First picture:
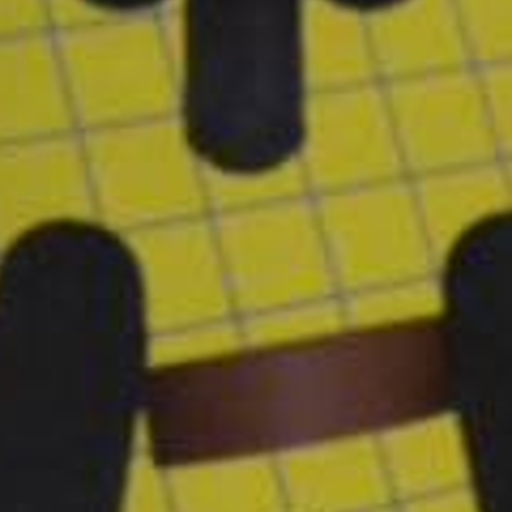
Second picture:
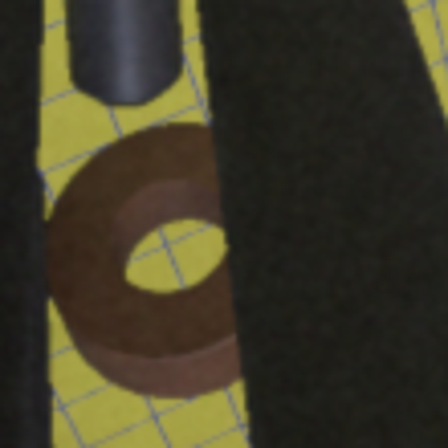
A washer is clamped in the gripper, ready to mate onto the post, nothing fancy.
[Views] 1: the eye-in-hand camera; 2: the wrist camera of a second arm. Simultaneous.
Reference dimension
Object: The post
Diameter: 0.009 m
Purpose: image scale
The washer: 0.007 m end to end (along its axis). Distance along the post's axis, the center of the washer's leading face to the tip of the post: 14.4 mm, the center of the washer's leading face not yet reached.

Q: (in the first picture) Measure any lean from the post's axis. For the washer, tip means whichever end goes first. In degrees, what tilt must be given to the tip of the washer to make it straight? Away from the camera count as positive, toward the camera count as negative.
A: +23°
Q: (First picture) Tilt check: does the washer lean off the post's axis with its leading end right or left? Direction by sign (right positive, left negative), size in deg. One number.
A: -9
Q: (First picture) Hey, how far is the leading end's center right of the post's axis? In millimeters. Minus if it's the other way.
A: 3
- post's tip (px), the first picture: [245, 157]
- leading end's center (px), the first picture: [288, 340]
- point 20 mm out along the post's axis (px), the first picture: [248, 414]
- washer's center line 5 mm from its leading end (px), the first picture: [301, 411]
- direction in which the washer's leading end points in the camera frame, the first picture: [-0.18, -0.98, 0.01]
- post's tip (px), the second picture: [127, 88]
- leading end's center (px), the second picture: [169, 233]
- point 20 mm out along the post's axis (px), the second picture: [138, 295]
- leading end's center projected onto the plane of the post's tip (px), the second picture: [162, 82]
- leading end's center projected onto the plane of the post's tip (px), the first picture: [283, 159]
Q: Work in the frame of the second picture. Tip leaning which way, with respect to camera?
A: Toward the camera.
